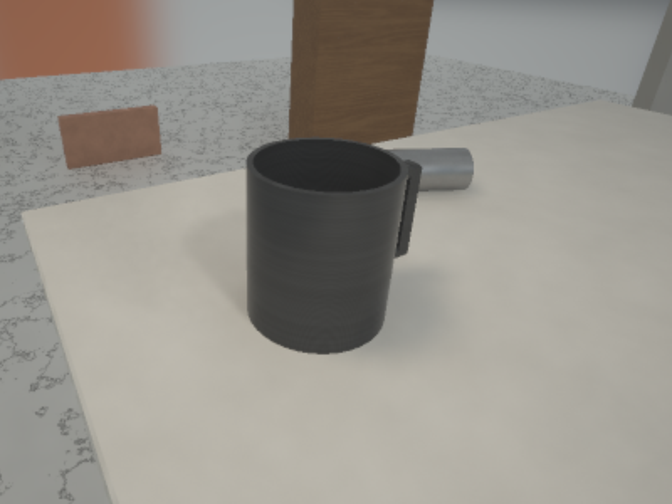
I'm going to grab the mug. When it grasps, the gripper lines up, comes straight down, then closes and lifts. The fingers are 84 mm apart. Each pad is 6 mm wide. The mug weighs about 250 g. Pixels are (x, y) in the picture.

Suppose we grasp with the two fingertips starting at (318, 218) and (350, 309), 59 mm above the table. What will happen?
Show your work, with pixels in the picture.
Way in: clear.
The fingers overlap it by 36 mm from their tips.
Width at the pads: 3 mm
Once gripped, the pads press on it head-on.
Weight: about 250 g
Center of mass: (327, 248), 44 mm horizontally from the middle of where it's gripped
The pads can hold that.
Answer: It's held firmly, and lifts cleanly.
